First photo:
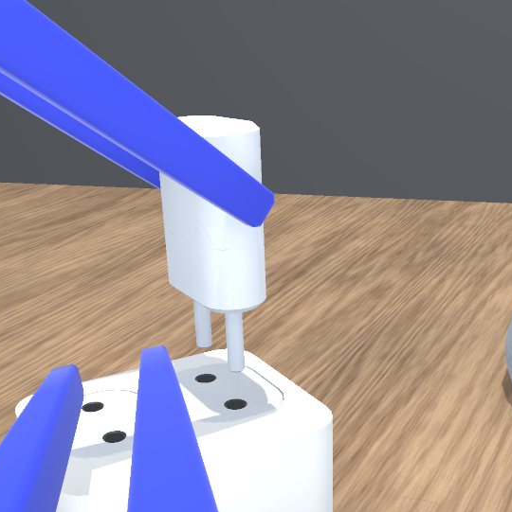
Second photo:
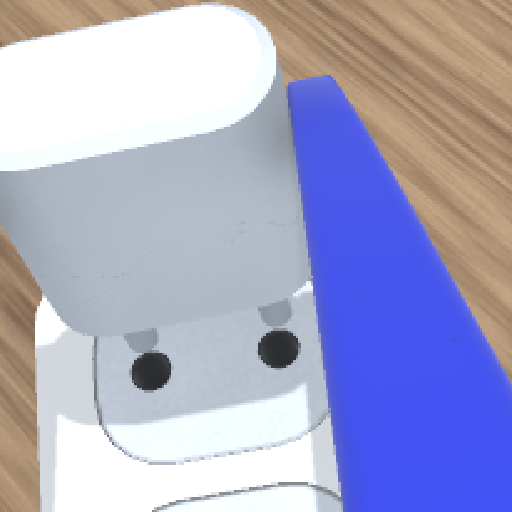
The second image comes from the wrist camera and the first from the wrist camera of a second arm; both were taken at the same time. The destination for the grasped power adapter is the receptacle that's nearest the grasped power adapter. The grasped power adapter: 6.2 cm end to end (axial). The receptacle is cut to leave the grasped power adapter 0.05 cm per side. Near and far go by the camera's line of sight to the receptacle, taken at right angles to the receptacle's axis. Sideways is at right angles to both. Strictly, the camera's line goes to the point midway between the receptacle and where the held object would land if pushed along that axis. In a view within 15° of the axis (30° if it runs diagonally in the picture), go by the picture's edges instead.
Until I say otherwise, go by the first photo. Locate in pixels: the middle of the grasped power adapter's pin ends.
x=219, y=357
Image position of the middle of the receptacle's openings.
x=220, y=390
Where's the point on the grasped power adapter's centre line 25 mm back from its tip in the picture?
x=214, y=269
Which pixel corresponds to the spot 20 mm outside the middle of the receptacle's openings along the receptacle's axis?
x=215, y=323
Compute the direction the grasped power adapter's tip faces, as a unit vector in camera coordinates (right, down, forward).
[0.09, 0.92, 0.38]
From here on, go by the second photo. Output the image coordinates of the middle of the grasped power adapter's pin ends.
x=210, y=327
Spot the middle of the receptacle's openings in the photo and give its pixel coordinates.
x=214, y=359
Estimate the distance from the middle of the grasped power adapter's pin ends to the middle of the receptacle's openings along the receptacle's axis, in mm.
10.6
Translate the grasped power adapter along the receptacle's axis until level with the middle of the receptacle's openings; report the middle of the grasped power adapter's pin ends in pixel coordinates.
x=223, y=358
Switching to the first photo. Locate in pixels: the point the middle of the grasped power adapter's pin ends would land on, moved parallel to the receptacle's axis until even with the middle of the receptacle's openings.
x=222, y=392
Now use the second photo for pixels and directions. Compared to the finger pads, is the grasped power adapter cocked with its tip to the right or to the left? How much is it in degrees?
0 degrees
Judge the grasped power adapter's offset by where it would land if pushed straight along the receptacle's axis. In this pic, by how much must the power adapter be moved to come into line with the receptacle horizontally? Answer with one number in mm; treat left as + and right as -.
+1.2 mm
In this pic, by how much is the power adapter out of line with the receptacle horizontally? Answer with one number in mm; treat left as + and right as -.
-1.2 mm
